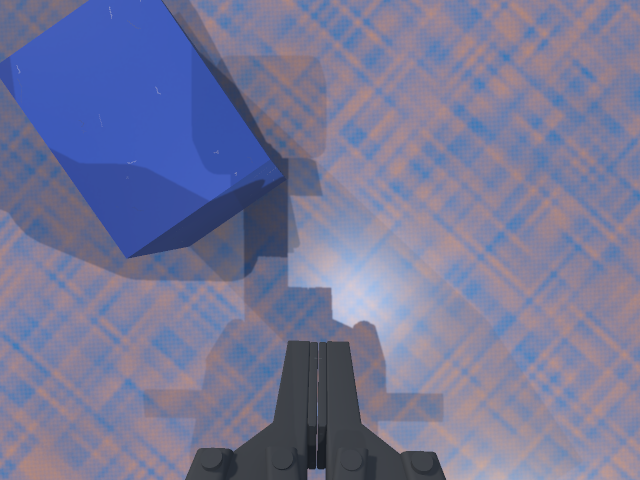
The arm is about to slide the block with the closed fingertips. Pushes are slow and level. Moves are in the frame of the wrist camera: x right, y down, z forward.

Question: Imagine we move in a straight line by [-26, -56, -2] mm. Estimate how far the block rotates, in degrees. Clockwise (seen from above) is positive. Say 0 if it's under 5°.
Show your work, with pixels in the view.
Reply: The push goes from [318, 365] to [223, 166].
In the view, it goes mostly up.
The center of mass is at [168, 134]. Projected to the push's height, it's at [153, 126].
The push's line passes right of the center of mass.
Pushing up, right of the center of mass, turns it counterclockwise.
Answer: -12

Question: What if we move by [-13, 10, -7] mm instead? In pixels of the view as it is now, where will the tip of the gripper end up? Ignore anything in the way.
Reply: [270, 408]

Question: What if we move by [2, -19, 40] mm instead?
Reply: [324, 284]

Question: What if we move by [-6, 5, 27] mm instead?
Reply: [299, 360]
